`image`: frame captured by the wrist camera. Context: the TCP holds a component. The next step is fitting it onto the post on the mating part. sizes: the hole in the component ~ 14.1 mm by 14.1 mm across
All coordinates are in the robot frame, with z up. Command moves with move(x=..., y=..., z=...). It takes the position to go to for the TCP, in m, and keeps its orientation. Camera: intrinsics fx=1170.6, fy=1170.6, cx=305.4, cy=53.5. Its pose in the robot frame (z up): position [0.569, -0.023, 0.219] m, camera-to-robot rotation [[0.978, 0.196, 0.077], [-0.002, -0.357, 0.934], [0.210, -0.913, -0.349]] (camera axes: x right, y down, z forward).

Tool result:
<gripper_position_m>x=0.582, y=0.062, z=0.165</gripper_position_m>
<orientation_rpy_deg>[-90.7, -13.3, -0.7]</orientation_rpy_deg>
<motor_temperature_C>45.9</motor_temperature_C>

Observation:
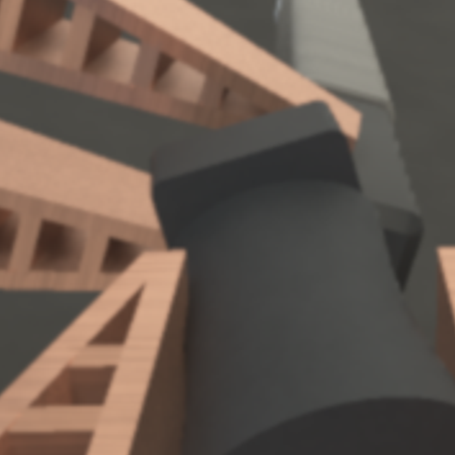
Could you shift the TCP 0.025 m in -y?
move(x=0.582, y=0.037, z=0.165)
